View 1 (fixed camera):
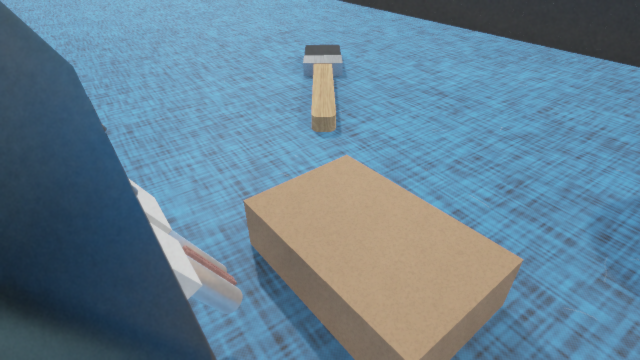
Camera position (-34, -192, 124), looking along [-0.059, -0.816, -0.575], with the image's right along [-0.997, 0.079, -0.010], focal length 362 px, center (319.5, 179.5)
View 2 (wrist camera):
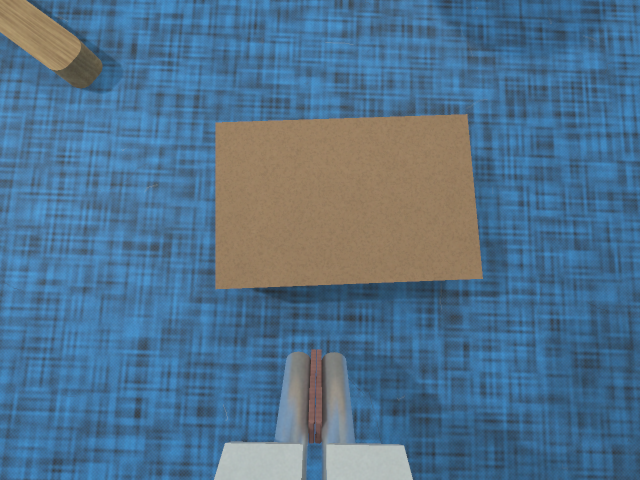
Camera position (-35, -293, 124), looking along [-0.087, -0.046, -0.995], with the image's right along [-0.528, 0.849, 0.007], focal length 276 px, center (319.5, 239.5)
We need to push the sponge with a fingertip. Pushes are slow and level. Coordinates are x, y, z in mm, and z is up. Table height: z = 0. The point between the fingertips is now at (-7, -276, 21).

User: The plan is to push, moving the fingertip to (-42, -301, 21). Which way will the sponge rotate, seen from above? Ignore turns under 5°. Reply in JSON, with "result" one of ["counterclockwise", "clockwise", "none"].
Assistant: {"result": "clockwise"}
